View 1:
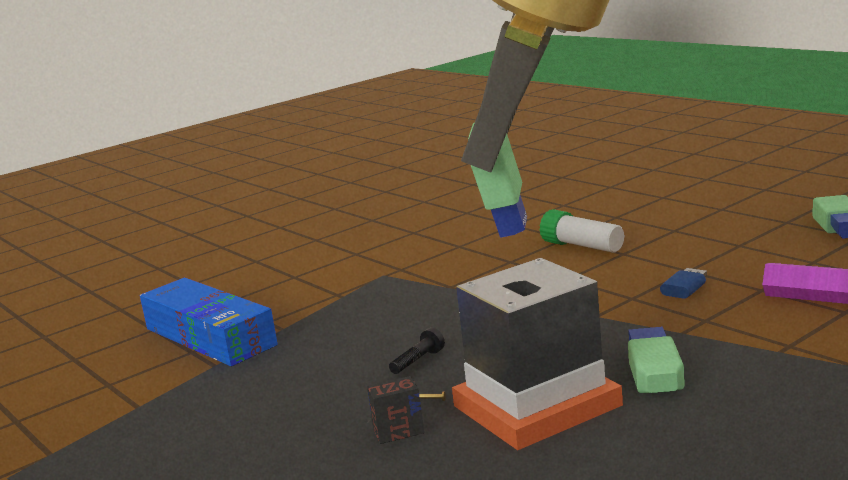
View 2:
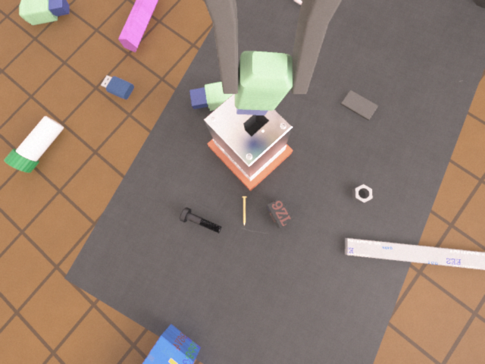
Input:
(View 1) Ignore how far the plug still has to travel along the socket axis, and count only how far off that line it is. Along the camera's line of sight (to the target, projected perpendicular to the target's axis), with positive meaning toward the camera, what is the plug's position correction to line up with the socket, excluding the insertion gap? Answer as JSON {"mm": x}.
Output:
{"mm": 3.0}
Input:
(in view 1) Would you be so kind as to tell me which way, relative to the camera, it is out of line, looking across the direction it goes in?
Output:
Away from the camera
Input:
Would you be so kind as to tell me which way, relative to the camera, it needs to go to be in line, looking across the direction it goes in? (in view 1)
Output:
Toward the camera
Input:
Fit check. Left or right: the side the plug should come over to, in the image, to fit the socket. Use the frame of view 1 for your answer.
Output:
Right
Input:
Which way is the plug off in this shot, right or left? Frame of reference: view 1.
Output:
It's off to the left.
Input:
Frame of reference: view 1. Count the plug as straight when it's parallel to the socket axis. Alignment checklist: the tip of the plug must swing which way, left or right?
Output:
left
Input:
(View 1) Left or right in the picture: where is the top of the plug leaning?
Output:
Left
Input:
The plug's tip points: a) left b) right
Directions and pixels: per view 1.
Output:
b
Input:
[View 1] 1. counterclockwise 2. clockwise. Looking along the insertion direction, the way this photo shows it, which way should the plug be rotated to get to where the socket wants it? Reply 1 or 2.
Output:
1
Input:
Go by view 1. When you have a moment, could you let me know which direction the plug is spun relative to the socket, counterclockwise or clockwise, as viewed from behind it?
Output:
Clockwise
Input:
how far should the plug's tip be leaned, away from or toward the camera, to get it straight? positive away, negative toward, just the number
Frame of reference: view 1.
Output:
-8°
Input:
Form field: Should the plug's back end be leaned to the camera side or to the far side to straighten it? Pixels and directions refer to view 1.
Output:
The back end should be leaned 8° to the far side.
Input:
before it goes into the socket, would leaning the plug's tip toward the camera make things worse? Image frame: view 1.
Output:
no
